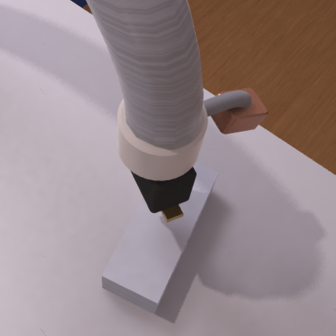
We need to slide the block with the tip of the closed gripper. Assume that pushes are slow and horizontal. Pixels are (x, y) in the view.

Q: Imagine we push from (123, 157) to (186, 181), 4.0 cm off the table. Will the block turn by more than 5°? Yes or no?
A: Yes
